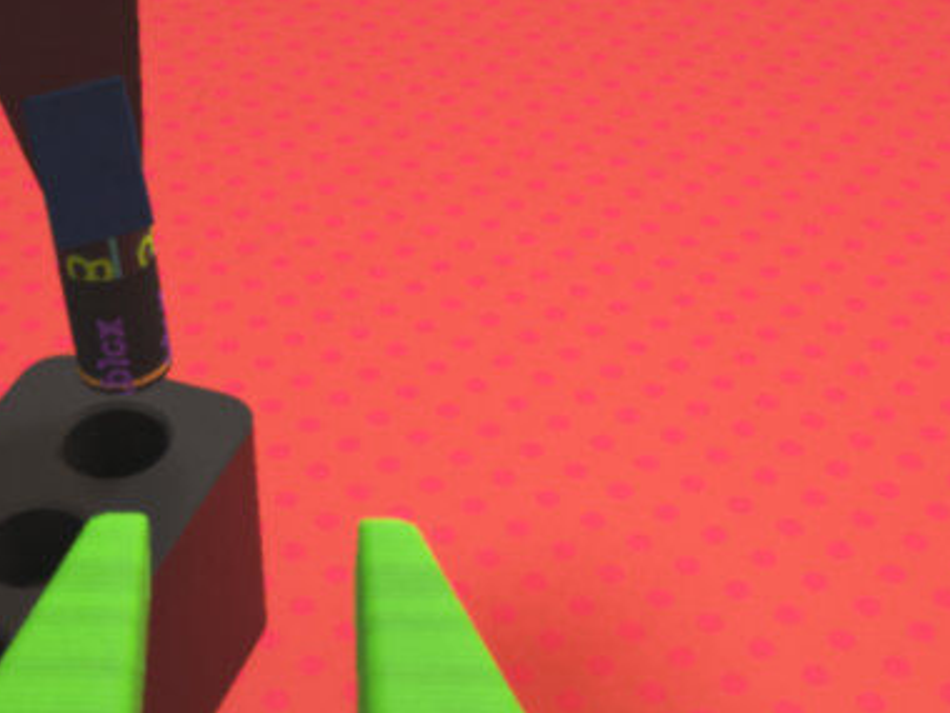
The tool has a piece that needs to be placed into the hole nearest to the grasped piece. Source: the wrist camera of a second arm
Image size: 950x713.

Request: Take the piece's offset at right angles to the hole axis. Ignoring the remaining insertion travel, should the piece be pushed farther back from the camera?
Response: No.

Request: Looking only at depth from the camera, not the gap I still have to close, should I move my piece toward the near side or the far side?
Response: Toward the near side.

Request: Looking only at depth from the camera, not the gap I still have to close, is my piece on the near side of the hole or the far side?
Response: It's on the far side.

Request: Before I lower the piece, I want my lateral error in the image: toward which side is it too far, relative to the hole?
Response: The right.

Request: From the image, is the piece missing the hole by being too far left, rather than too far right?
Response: No

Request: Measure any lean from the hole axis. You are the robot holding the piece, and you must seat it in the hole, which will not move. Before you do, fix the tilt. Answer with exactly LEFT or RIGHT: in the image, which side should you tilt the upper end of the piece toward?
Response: RIGHT
